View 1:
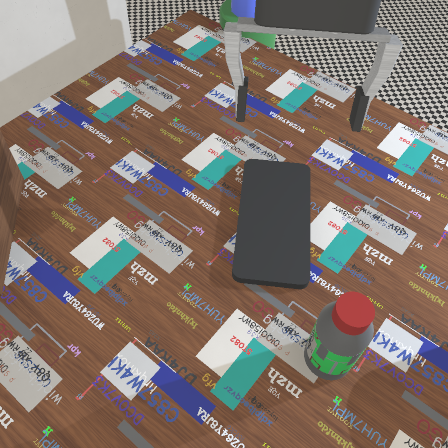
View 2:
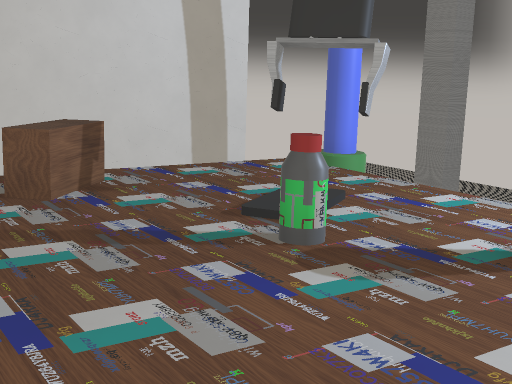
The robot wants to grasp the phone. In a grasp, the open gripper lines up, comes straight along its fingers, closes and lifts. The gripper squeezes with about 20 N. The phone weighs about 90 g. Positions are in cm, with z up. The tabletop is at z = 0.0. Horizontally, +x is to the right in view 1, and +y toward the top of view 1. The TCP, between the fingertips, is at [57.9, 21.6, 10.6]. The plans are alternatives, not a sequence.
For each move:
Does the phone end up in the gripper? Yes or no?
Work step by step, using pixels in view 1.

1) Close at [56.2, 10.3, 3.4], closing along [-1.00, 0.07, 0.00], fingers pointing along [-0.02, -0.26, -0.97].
Open fingertips: [224, 261] and [331, 269]
Their height above the table: 3.4 cm
Way in: clear.
Between the pads: nothing. They close 2.2 cm short of it.
Answer: No

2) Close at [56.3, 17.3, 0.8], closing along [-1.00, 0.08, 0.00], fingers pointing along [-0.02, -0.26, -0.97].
Open fingertips: [225, 216] and [318, 223]
Their height above the table: 0.8 cm
Way in: clear.
The fingers overlap it by 0.5 cm from their tips.
Width at the pads: 7.5 cm
Once gripped, the pads press on it head-on.
Weight: about 90 g
Center of mass: [274, 218]
The pads can hold that.
Answer: Yes
